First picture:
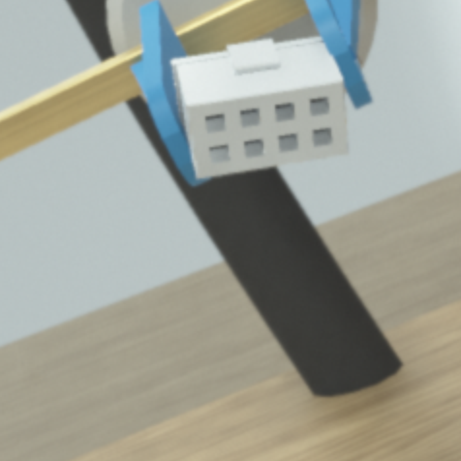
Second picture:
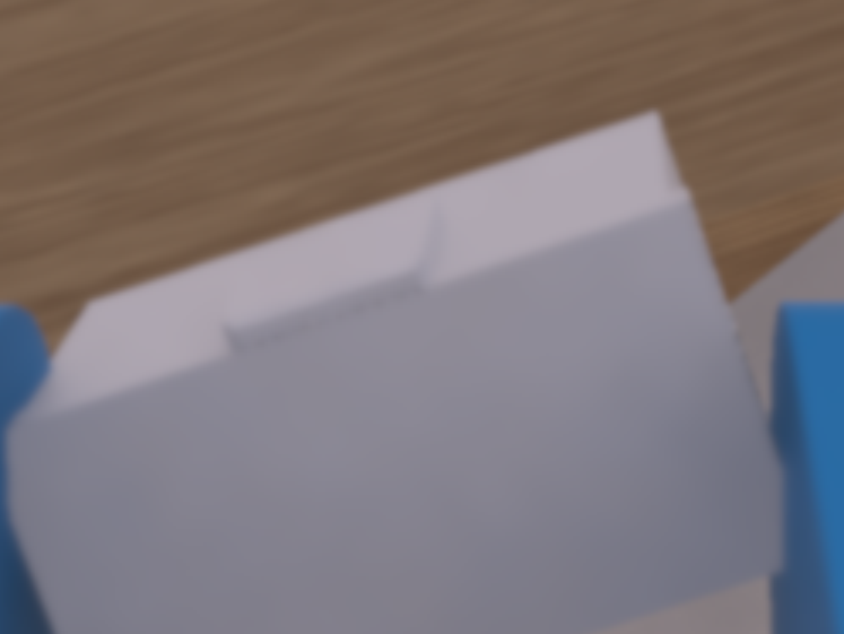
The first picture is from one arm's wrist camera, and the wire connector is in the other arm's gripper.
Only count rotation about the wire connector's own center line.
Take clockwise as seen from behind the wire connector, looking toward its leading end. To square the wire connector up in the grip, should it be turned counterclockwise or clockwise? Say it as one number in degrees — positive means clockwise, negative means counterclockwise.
19
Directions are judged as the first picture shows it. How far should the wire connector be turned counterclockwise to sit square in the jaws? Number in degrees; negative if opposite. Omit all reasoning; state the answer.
19
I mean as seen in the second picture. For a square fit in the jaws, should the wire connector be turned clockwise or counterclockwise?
clockwise
